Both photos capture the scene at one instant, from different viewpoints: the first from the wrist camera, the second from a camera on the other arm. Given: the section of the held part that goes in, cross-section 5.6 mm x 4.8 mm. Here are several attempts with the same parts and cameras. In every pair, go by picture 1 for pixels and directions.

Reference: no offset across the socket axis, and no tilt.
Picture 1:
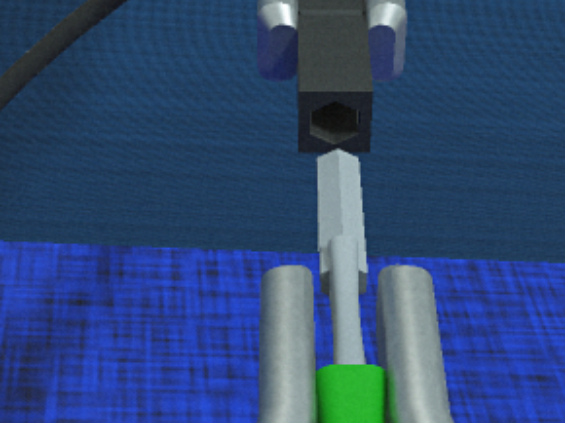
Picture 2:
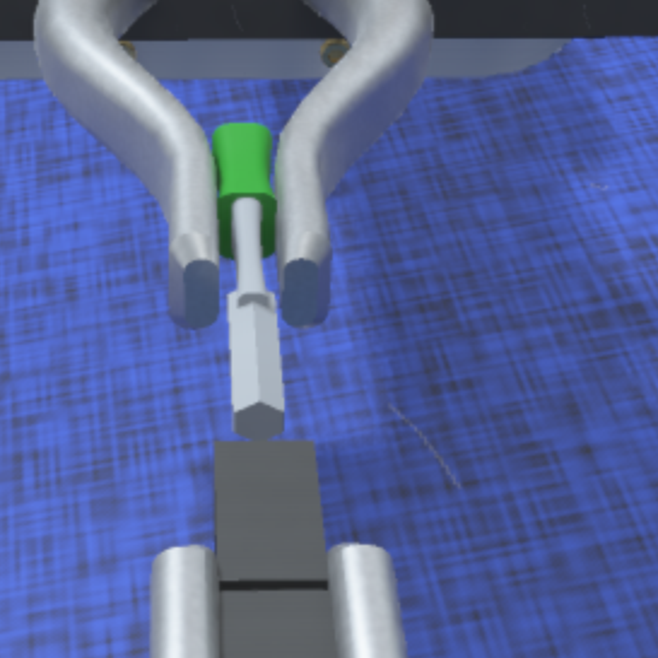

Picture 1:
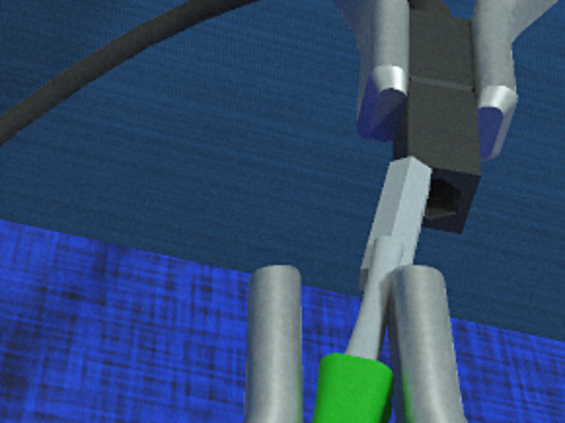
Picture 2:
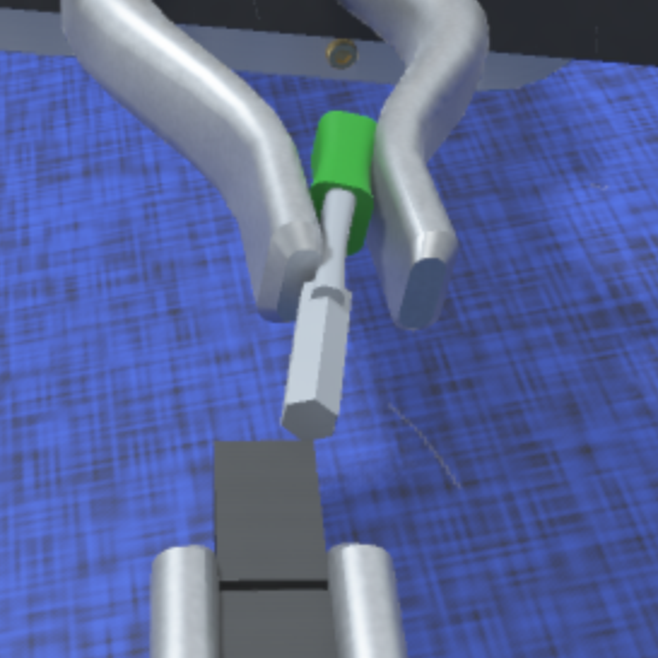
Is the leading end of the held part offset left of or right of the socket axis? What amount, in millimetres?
2.9 mm left

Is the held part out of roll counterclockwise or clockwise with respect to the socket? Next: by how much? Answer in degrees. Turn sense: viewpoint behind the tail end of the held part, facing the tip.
9° counterclockwise

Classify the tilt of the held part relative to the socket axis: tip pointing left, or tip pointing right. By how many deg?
9° right

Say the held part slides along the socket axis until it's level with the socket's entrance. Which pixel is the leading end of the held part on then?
(410, 161)

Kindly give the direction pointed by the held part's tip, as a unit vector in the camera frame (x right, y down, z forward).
[0.24, -0.51, 0.83]

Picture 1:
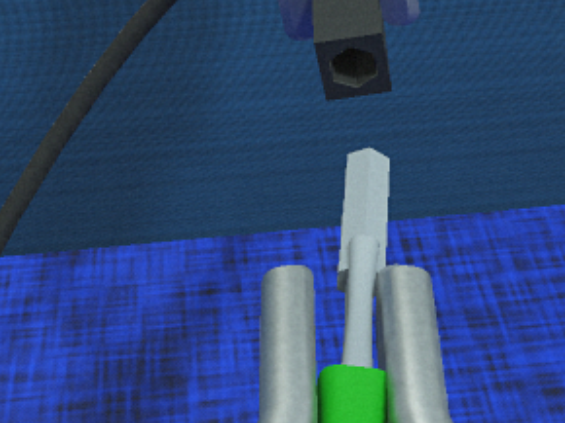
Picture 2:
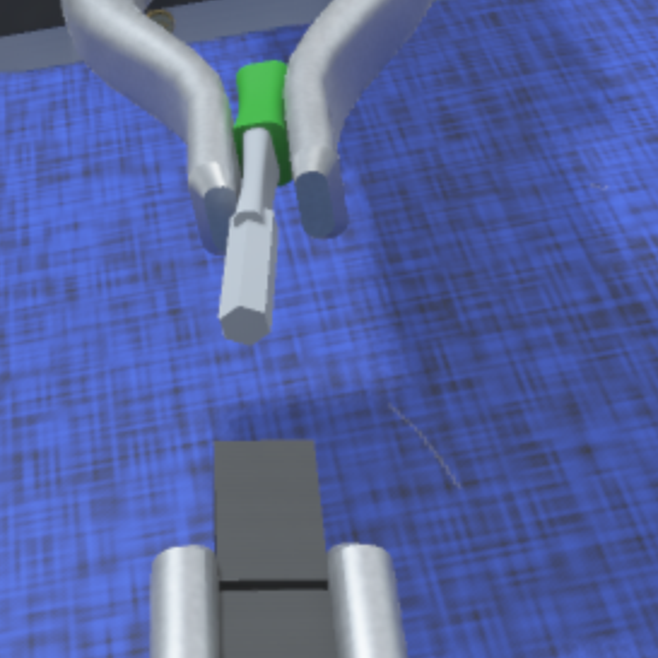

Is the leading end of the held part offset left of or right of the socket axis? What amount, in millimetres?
0.8 mm right

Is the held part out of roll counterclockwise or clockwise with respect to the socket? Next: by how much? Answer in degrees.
14° clockwise

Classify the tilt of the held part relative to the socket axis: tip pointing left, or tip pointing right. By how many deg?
6° right

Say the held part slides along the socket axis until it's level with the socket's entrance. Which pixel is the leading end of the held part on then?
(358, 58)

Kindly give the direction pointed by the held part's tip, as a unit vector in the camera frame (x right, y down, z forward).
[0.09, -0.57, 0.82]
